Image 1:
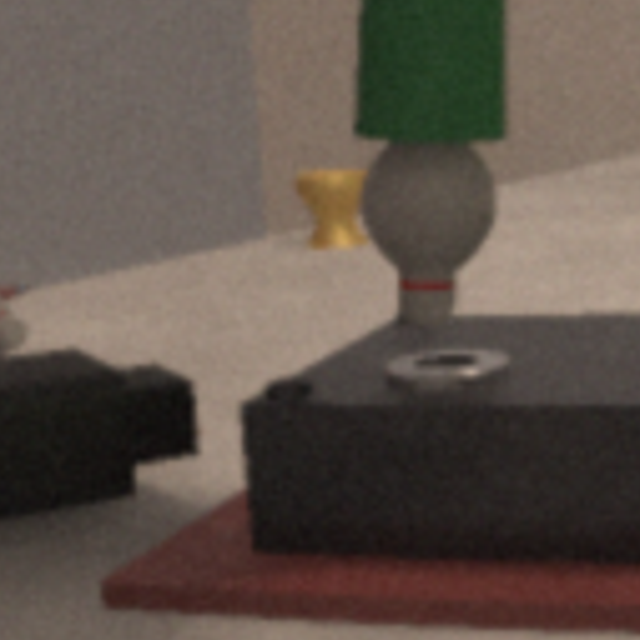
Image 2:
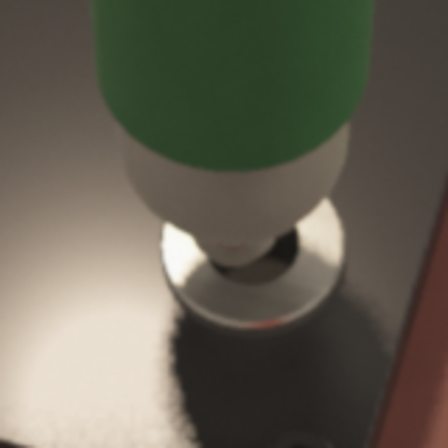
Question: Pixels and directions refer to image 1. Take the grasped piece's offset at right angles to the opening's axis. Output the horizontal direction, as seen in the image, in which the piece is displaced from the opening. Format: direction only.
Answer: left

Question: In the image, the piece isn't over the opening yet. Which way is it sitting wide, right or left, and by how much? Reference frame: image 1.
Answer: Left, 2.5 mm

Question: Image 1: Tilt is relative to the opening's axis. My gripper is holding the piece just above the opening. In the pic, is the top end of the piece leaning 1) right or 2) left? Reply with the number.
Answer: 1

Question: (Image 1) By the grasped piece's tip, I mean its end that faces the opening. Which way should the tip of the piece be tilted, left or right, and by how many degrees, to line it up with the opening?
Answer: Right, 5 degrees

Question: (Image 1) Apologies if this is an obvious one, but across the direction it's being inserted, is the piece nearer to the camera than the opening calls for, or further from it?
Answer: further

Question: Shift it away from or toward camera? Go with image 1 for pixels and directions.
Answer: Toward
